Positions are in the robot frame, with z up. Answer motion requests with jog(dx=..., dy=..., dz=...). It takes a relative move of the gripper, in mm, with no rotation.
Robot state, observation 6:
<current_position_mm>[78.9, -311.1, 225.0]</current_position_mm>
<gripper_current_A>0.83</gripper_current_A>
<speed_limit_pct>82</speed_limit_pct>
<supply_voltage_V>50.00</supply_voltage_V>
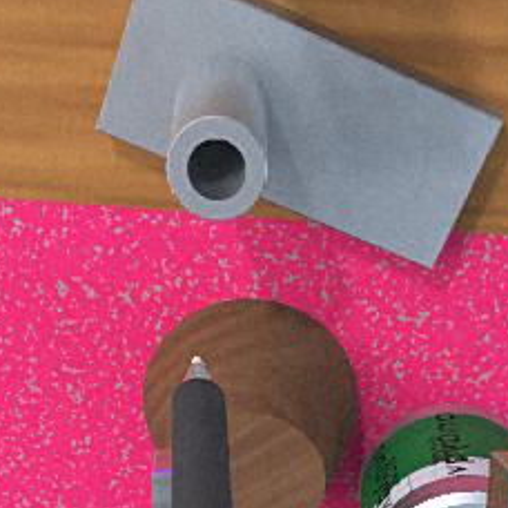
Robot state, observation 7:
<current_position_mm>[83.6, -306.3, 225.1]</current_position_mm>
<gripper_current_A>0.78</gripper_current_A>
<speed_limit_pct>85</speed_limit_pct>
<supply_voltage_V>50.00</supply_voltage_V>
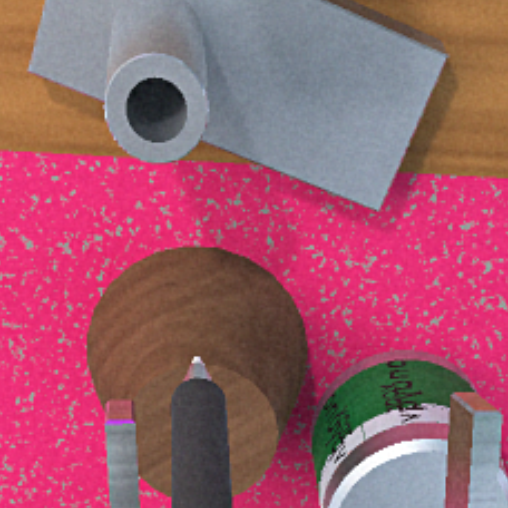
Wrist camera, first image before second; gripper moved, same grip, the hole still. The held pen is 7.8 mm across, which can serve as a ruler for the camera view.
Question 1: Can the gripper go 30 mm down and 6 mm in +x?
jog(dx=6.0, dy=0.0, dz=-30.0)
